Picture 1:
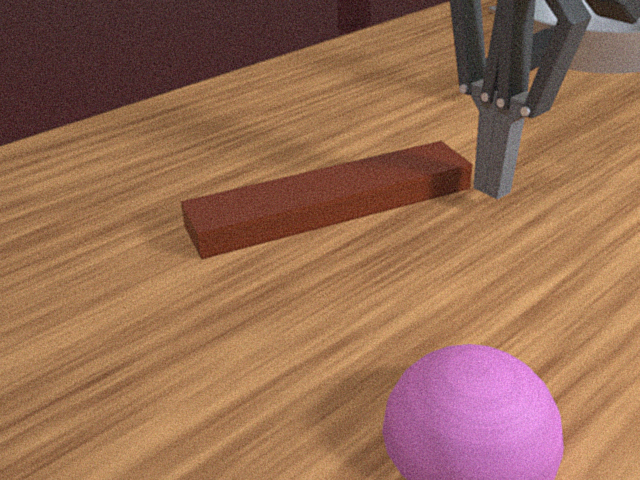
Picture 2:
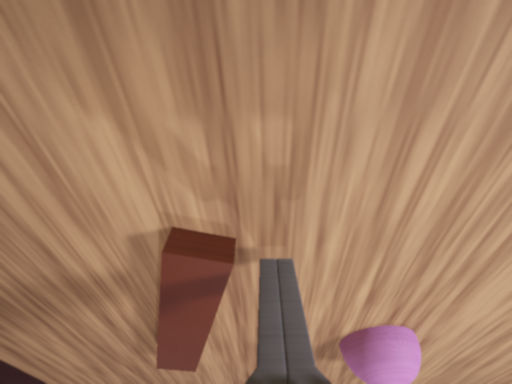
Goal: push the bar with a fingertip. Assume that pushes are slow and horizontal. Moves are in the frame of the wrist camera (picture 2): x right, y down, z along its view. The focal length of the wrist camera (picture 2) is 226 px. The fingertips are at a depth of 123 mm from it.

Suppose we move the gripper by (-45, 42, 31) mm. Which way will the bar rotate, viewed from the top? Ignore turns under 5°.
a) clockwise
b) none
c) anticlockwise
c

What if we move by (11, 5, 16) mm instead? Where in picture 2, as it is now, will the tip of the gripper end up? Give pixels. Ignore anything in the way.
(290, 266)

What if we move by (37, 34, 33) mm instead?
(325, 298)

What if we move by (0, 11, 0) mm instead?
(275, 285)
